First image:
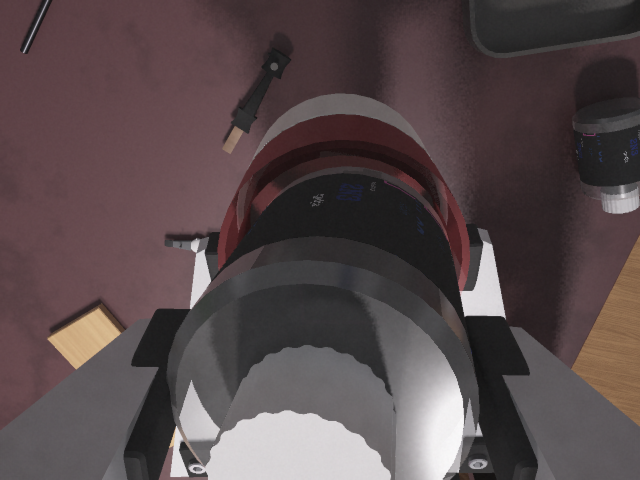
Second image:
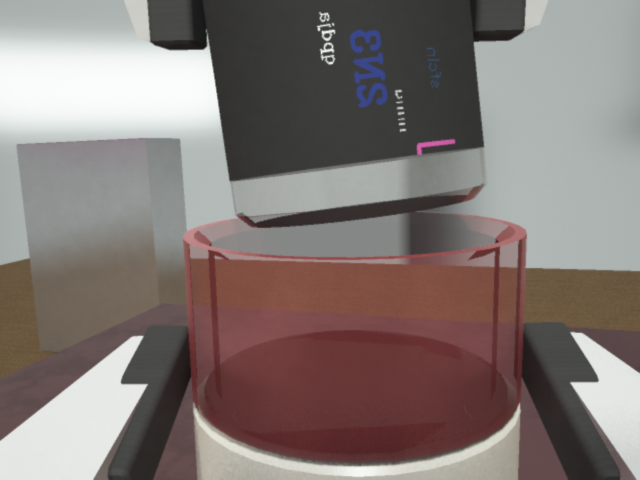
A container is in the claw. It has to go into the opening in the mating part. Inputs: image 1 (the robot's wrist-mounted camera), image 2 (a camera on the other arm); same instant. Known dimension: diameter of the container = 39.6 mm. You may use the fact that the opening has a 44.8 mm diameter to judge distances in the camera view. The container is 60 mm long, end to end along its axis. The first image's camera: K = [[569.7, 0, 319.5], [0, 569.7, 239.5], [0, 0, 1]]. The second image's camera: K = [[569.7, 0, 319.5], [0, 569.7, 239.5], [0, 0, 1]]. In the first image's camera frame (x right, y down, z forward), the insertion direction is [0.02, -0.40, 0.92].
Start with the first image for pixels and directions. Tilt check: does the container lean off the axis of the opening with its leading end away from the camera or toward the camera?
Away

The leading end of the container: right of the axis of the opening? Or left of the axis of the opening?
Right

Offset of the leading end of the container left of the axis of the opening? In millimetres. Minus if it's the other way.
-1.5

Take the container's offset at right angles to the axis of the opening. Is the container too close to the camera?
Yes.

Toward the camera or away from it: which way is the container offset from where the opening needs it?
Toward

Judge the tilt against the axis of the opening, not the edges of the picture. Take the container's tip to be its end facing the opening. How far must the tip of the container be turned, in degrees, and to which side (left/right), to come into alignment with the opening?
6 degrees, left

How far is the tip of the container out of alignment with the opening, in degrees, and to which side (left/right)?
6 degrees, right
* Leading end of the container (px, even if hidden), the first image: (350, 260)
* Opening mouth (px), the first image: (343, 263)
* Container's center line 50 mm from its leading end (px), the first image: (312, 424)
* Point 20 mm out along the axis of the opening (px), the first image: (344, 314)
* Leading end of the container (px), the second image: (360, 210)
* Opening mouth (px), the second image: (351, 227)
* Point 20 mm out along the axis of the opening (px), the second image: (350, 97)
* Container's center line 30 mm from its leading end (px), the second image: (336, 17)
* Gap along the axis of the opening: 2.5 mm
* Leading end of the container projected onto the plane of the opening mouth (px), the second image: (360, 226)
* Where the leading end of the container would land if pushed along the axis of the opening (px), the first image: (349, 255)
